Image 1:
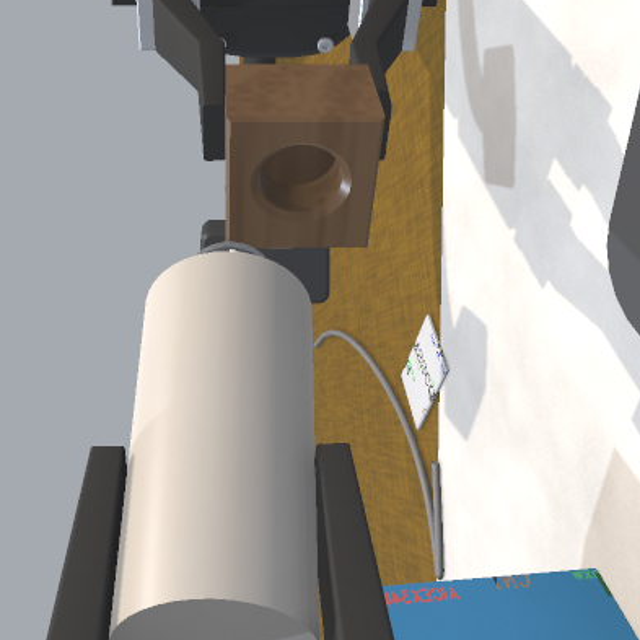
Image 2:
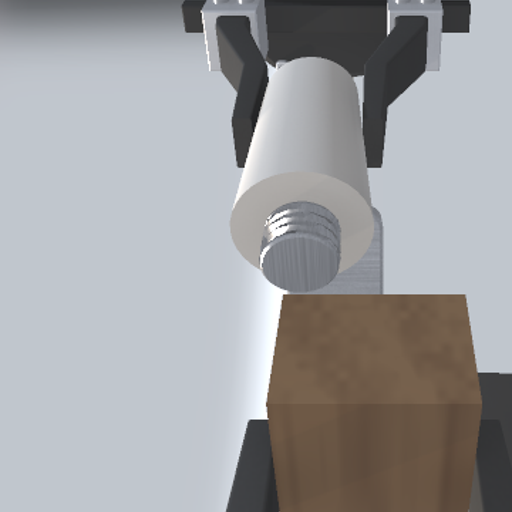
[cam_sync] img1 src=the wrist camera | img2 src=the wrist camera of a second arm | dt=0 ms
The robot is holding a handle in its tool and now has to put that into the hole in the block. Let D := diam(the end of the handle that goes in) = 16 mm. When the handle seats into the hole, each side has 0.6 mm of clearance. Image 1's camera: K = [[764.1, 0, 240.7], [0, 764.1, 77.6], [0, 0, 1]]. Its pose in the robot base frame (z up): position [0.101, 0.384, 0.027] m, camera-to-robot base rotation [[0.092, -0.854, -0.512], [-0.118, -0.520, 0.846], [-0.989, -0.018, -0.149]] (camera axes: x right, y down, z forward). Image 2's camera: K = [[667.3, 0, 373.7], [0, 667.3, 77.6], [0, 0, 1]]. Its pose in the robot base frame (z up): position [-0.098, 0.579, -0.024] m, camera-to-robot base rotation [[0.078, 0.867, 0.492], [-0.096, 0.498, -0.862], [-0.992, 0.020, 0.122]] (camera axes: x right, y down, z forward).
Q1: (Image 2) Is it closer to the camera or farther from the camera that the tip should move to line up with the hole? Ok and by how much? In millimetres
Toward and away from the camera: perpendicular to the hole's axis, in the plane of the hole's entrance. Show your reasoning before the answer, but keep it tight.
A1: Tip at [299, 265], hole at [373, 362]
Gap along the axis ≈ 14.7 mm
Pushed straight in, it lands at [291, 328]
Its miss has a component of 29.8 px closer to the camera
Scale that way ≈ 3.79 px/mm
Offset = 29.8 / 3.79 = 7.9 mm
Final answer: farther, 7.9 mm
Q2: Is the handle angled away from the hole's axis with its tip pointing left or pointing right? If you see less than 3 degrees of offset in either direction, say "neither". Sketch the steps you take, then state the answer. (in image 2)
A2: Tip at [299, 265]
50 mm back along its center line: [310, 122]
If it were straight, that would be at [318, 122]
The difference has a component of 8.1 px left
At about 3.88 px/mm, that's 8.1 / 3.88 = 2.1 mm
Its tail end leans asin(2.1 / 50) = 2° that way, so its tip points right
Final answer: neither
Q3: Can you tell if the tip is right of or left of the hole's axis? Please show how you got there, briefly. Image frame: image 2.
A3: Tip at [299, 265], hole at [373, 362]
Gap along the axis ≈ 14.7 mm
Pushed straight in, it lands at [291, 328]
Its miss has a component of 83.7 px left
Scale that way ≈ 5.65 px/mm
Offset = 83.7 / 5.65 = 14.8 mm
Final answer: left
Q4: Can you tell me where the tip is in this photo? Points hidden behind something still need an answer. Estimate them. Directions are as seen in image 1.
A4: [230, 270]
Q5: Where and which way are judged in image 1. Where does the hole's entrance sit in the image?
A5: [300, 184]
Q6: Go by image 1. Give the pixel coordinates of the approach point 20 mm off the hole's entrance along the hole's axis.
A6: [310, 255]
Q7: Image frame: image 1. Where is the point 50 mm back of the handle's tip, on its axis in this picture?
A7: [218, 544]
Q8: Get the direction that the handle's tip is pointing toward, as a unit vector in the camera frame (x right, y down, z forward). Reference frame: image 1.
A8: [0.02, -0.52, 0.86]
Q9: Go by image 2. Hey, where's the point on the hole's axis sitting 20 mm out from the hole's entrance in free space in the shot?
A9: [373, 278]
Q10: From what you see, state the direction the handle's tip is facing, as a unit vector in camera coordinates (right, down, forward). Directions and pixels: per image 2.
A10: [0.04, 0.49, -0.87]
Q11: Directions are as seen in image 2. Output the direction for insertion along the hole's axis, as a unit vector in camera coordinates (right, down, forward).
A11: [0.00, 0.49, -0.87]
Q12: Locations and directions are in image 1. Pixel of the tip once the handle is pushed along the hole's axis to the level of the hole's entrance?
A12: [229, 218]
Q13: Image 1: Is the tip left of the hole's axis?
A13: yes
